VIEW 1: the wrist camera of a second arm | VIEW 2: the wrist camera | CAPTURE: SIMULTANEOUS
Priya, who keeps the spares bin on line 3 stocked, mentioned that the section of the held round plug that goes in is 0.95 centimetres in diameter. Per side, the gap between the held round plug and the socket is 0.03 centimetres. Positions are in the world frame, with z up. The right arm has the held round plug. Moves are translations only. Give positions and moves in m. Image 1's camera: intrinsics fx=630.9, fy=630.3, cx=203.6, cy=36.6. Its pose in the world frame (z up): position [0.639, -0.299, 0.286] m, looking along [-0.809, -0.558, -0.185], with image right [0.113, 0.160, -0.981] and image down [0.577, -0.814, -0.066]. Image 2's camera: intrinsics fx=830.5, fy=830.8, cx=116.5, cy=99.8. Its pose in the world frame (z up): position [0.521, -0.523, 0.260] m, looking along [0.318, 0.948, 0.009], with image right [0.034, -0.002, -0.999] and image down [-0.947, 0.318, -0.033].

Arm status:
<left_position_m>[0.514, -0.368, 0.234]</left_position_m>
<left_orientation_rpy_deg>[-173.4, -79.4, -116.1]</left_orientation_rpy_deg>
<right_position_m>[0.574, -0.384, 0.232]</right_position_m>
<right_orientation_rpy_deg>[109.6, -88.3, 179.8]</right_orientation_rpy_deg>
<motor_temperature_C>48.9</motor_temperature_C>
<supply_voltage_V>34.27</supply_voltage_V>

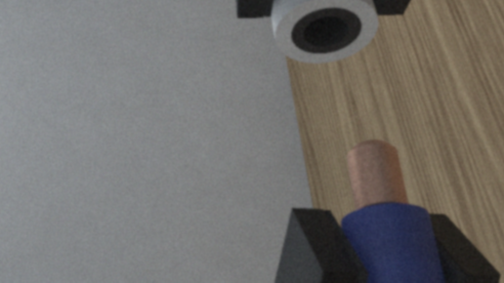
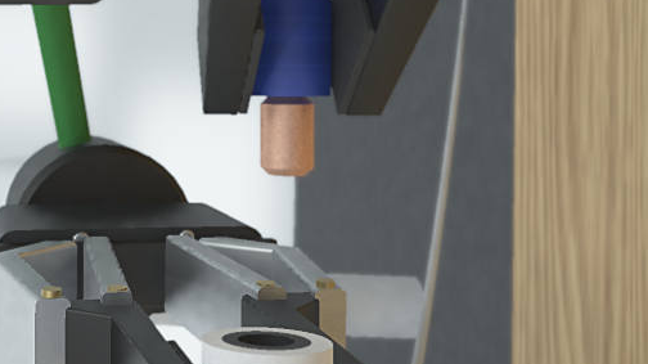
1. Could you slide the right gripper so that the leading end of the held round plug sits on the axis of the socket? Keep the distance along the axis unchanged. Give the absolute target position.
[0.574, -0.384, 0.236]
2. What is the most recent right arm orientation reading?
[109.6, -88.3, 179.8]
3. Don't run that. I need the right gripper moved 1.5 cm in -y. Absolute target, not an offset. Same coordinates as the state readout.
[0.574, -0.399, 0.232]
